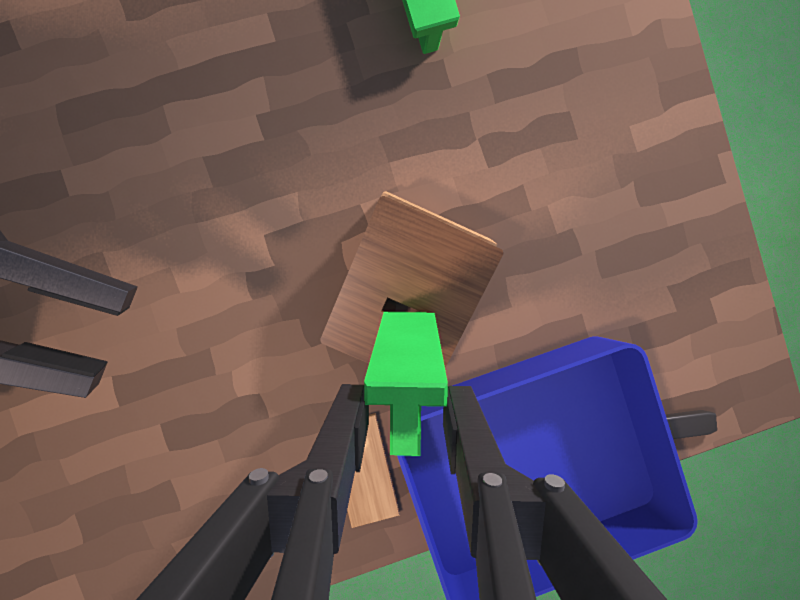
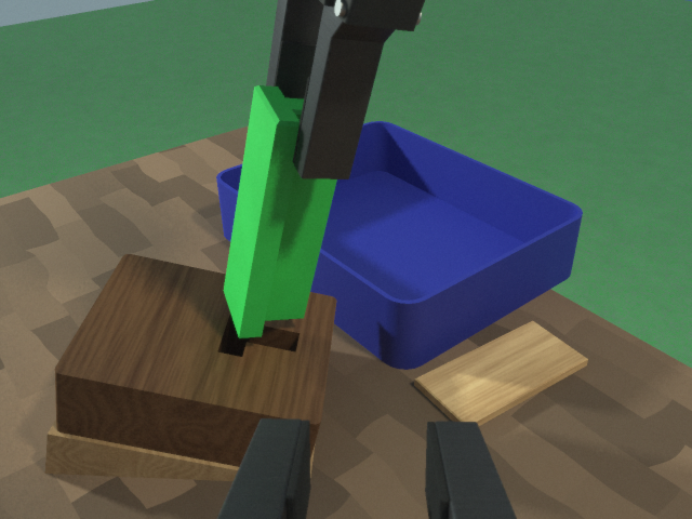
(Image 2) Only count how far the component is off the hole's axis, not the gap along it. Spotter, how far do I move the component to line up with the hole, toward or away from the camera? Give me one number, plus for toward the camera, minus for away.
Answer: +6 mm
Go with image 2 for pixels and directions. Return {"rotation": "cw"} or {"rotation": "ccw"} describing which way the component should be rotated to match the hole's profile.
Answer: {"rotation": "cw"}
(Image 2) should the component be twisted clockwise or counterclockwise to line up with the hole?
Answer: clockwise
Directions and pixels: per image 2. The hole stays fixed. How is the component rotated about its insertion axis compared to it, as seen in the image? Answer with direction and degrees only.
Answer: counterclockwise 24 degrees
